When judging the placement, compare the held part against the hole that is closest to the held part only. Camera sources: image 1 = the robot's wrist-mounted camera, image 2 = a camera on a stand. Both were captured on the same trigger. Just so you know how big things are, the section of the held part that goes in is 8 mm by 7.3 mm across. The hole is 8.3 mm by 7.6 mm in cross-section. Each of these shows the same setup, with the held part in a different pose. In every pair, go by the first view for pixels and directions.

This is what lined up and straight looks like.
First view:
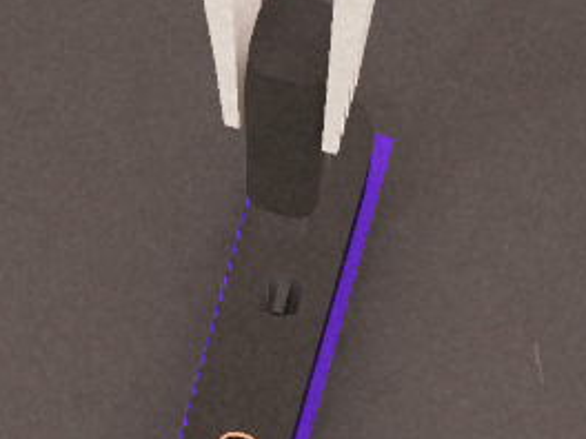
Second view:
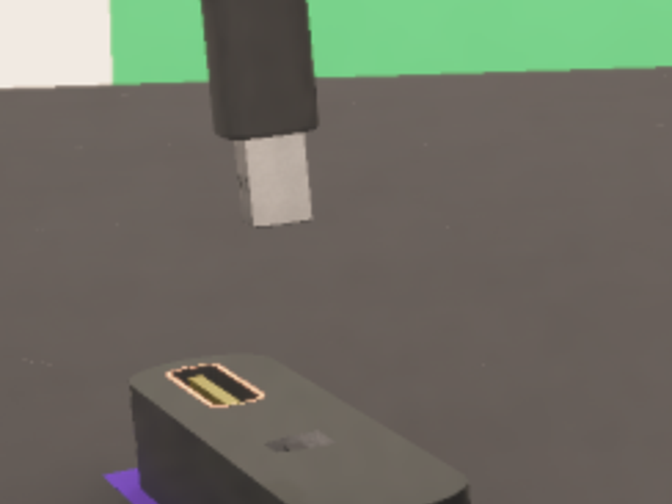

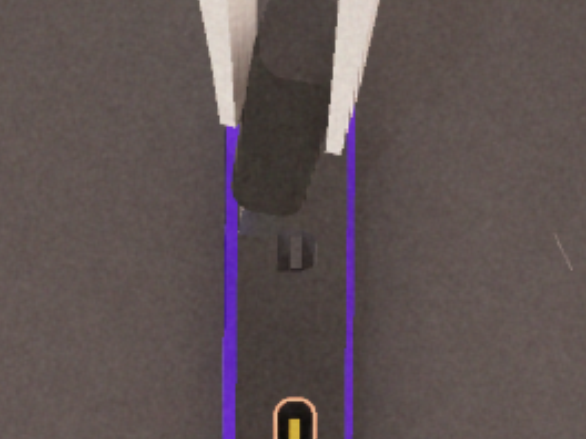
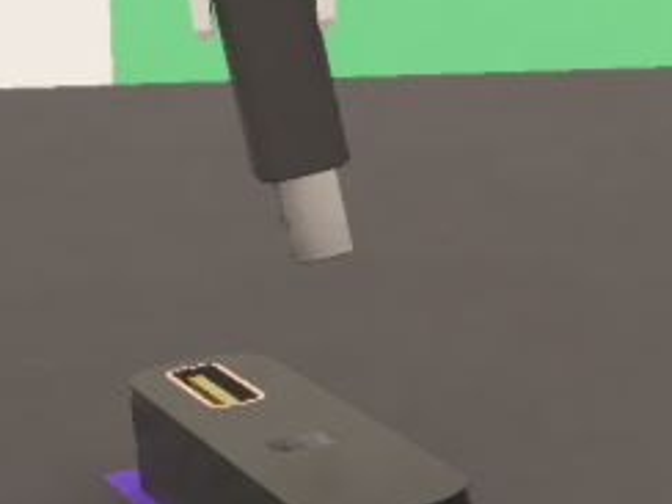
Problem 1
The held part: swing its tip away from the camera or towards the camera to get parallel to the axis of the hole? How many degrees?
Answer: 0°

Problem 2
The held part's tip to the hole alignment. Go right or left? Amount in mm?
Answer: 6.8 mm right

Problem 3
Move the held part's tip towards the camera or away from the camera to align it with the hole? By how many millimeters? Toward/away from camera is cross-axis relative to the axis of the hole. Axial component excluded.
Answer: 5.8 mm away
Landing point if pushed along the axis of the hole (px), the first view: (260, 278)

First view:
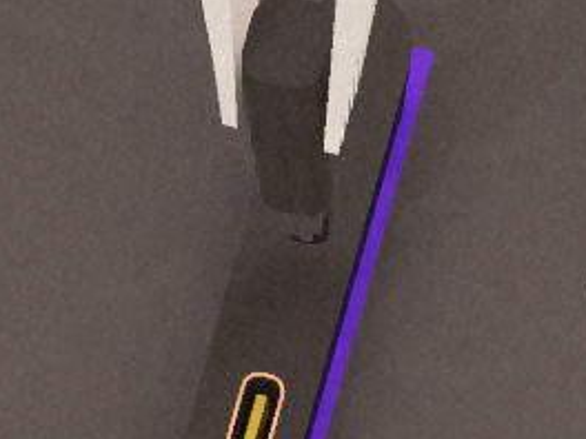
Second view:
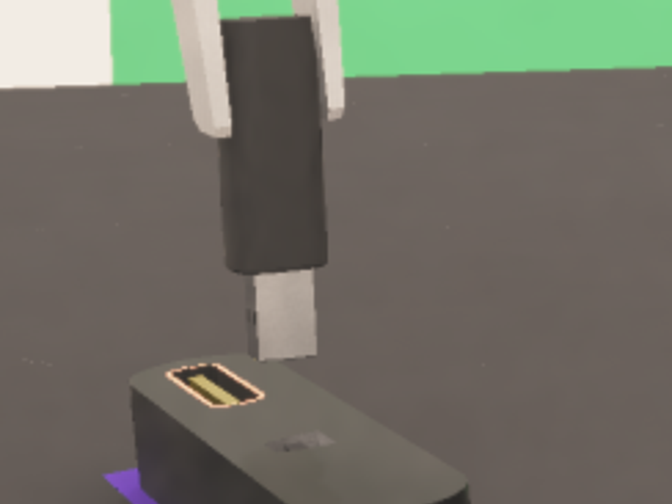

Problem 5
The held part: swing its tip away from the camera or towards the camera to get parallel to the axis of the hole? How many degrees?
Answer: 1° towards

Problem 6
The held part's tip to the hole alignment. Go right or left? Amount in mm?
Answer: 1.2 mm right

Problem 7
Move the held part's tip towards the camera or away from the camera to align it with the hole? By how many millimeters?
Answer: 4.3 mm away
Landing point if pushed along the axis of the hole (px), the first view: (303, 244)

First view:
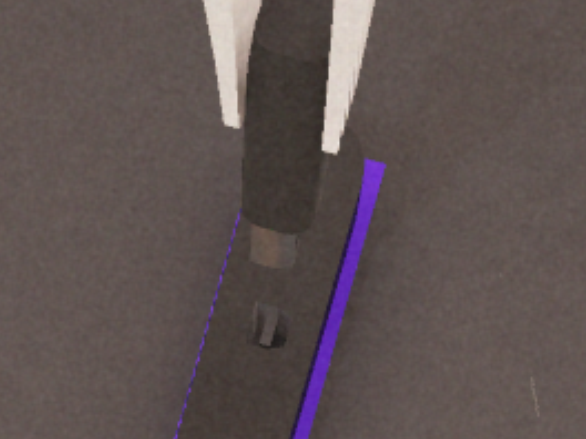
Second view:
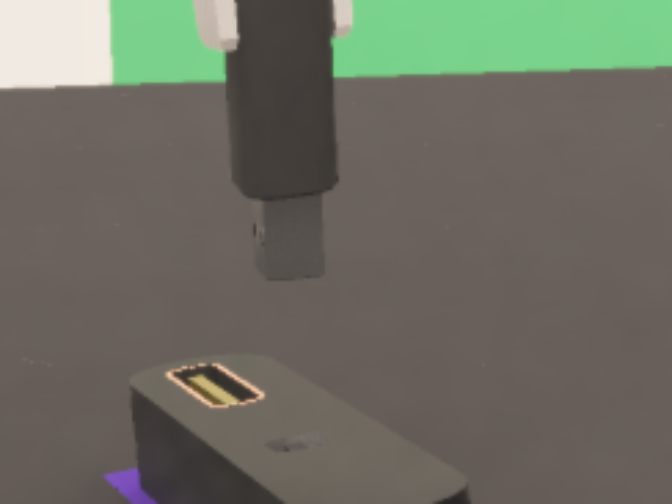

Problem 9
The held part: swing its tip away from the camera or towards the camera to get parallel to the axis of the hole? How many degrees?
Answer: 10° away

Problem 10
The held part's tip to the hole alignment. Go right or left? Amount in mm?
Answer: 0.9 mm left

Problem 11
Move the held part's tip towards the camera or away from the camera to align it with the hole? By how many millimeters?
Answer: 3.7 mm towards
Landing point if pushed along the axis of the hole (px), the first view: (274, 308)

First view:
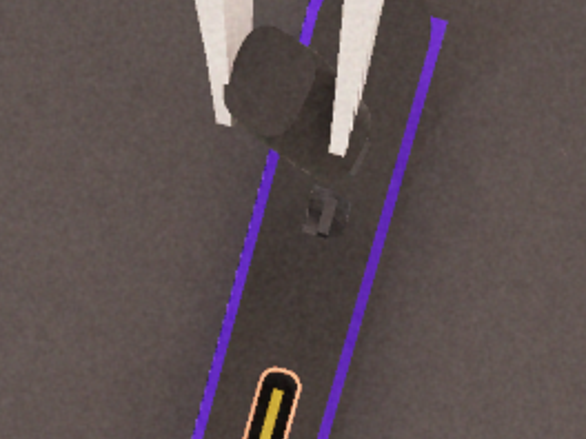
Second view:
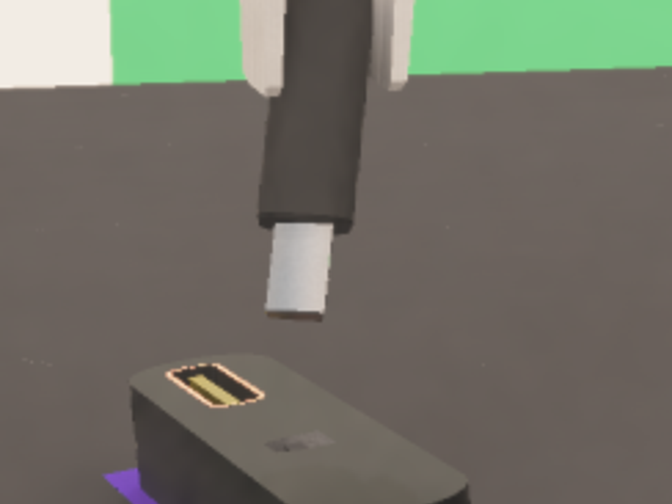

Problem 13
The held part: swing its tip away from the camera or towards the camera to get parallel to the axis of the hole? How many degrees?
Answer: 15° towards

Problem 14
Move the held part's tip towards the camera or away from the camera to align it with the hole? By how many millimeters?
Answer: 4.5 mm towards
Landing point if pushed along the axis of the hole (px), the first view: (334, 189)

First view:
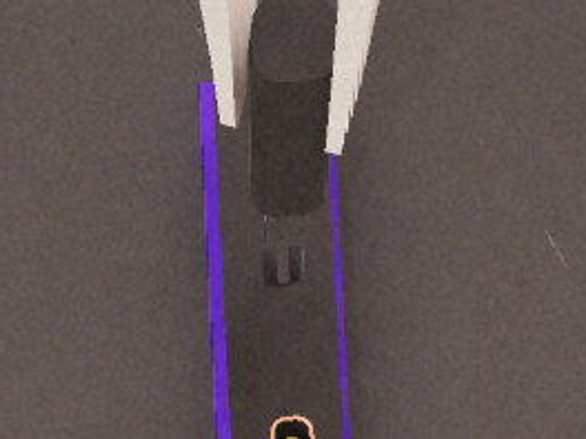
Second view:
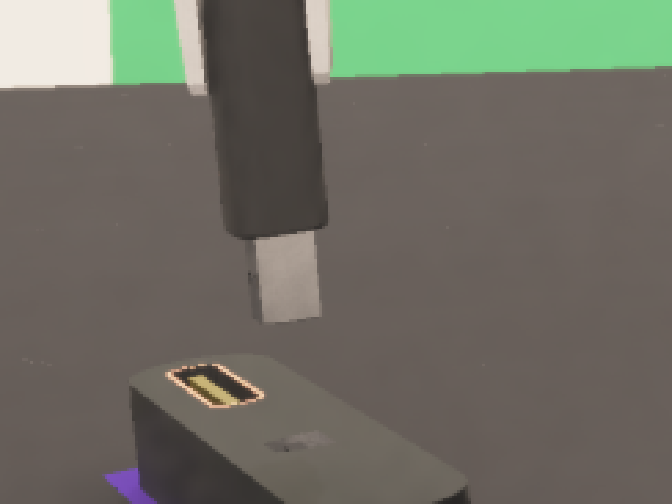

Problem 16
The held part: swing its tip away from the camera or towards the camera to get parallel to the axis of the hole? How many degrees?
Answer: 0°

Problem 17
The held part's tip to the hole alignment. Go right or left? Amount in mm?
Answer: 0.0 mm

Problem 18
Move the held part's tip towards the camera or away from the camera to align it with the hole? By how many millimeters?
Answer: 0.1 mm away
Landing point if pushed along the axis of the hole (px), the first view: (283, 264)
